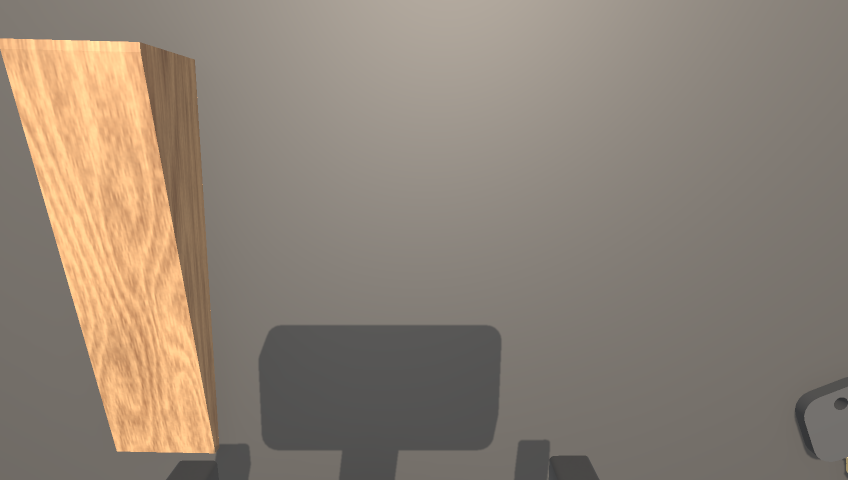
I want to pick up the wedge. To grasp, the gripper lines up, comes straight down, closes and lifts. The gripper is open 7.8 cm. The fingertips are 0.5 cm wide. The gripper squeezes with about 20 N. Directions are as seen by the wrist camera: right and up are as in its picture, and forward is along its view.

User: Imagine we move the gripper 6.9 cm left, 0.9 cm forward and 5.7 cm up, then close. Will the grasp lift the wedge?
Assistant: Yes
